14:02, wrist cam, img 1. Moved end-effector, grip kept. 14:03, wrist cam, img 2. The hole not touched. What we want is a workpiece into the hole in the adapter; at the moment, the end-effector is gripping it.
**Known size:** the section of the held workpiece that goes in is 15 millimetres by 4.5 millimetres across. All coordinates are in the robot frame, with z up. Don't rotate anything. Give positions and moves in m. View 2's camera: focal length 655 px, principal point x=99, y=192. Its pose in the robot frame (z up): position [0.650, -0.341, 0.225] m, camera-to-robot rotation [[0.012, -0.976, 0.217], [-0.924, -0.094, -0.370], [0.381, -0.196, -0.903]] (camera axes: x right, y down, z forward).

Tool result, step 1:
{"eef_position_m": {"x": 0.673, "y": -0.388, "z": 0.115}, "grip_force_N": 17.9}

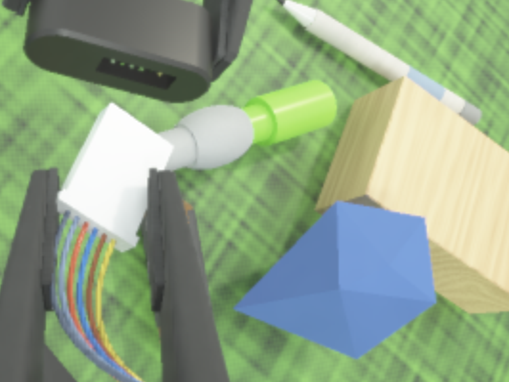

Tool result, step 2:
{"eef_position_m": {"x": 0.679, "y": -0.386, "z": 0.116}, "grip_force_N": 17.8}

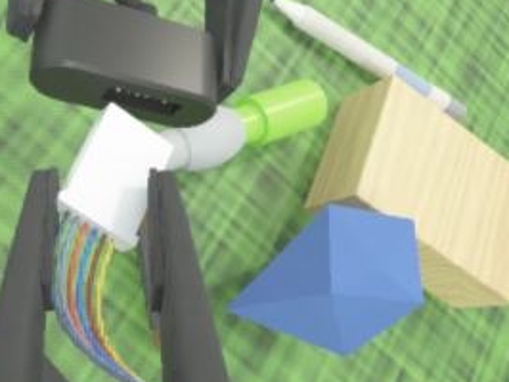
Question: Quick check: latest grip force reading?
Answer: 17.8 N
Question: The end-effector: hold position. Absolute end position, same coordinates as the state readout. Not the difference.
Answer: {"x": 0.679, "y": -0.386, "z": 0.116}
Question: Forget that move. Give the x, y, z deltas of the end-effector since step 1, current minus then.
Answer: {"x": 0.006, "y": 0.002, "z": 0.001}
